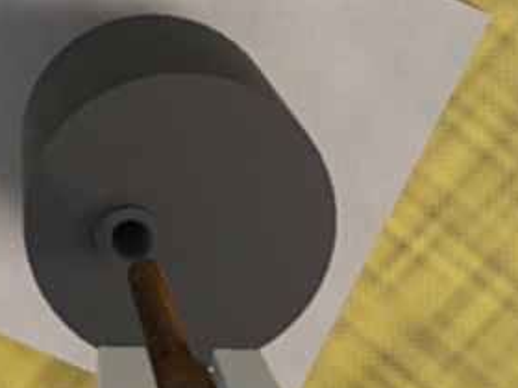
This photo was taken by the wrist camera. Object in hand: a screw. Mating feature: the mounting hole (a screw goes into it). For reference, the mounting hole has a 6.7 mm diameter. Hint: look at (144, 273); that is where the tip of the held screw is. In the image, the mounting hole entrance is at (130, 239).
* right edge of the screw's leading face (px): (161, 269)
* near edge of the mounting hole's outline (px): (126, 221)
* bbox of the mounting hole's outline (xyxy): [111, 221, 150, 258]
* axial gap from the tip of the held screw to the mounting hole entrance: 6.8 mm
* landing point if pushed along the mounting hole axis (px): (140, 256)
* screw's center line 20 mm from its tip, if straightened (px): (157, 328)
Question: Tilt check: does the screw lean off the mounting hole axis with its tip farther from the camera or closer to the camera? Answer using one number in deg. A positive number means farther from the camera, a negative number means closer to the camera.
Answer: -1
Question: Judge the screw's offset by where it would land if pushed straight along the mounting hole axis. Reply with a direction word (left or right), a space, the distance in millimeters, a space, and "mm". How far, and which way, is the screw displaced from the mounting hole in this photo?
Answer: right 0.9 mm
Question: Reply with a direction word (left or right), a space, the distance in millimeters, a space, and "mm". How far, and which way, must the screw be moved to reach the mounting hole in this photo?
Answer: left 0.9 mm
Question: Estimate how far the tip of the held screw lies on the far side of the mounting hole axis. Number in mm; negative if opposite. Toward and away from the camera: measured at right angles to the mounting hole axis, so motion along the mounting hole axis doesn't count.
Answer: 3.4
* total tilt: 2 degrees
